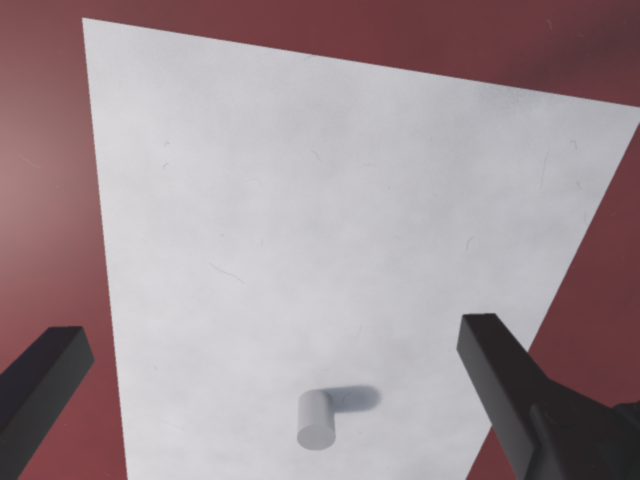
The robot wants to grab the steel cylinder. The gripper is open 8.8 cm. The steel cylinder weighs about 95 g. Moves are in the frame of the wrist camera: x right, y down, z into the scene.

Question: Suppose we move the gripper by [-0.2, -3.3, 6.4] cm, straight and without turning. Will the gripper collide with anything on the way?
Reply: No

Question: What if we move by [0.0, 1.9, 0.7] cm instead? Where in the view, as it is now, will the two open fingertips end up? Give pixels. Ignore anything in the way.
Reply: [104, 413] and [450, 402]

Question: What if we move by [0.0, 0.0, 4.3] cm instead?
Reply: [160, 312] and [416, 304]

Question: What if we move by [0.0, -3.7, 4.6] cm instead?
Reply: [163, 204] and [414, 197]

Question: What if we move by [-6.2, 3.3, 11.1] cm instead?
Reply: [91, 354] and [264, 348]
